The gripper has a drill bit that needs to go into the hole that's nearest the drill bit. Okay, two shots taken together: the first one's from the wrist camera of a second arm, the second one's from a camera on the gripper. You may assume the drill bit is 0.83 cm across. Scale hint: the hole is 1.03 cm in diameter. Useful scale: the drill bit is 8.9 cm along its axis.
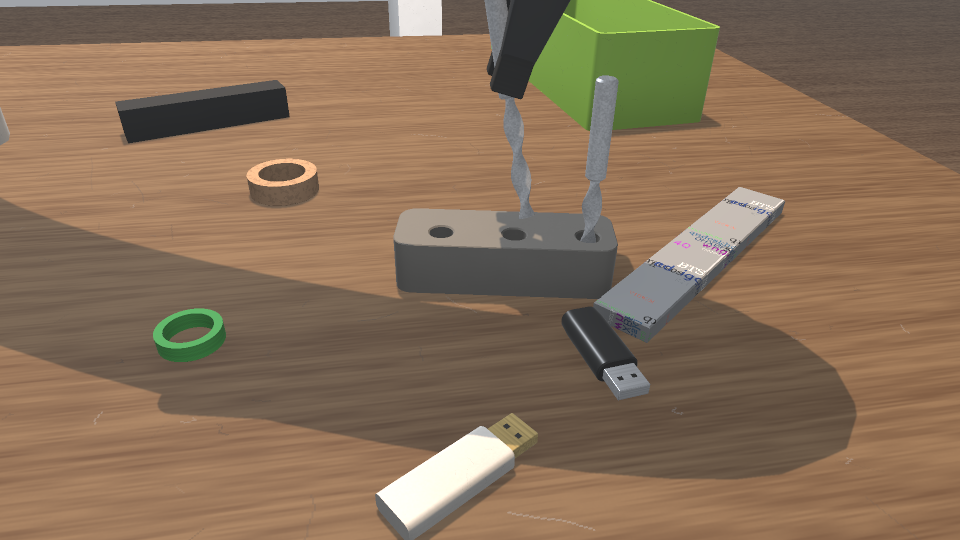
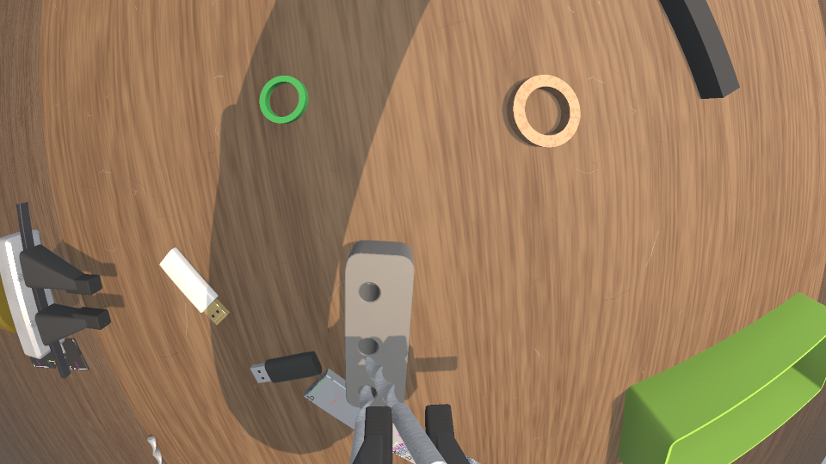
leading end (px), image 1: [526, 216]
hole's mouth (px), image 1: [514, 233]
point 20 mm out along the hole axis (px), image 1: [516, 191]
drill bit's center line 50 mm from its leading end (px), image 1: [509, 96]
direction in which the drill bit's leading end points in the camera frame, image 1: [0.16, 0.95, 0.27]
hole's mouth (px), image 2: [367, 347]
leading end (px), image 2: [370, 362]
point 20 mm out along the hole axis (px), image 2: [364, 369]
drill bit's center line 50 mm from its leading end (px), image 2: [399, 411]
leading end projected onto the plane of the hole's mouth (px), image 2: [371, 355]
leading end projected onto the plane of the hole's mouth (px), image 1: [525, 231]

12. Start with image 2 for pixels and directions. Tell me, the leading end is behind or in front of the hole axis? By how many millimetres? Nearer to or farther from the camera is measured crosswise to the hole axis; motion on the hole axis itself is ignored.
behind, 4.7 mm

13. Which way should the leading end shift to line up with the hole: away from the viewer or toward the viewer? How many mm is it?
toward, 4.7 mm

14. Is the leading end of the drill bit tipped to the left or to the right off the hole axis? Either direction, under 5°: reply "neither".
left

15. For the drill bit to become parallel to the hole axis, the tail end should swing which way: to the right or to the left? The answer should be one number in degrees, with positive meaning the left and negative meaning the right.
15

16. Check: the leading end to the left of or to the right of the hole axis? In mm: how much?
right, 2.7 mm

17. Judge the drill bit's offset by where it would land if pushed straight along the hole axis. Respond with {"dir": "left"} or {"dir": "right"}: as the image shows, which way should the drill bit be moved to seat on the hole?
{"dir": "left"}

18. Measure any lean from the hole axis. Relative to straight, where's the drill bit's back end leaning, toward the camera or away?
It's leaning toward the camera.

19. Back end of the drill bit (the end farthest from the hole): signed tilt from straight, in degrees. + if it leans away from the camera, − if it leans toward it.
-13°

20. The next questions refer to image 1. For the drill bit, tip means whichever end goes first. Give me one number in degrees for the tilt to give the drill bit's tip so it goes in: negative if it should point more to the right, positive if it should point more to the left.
+11°

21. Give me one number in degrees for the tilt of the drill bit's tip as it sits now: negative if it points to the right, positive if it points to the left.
-11°

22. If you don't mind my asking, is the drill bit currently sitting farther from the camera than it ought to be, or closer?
farther
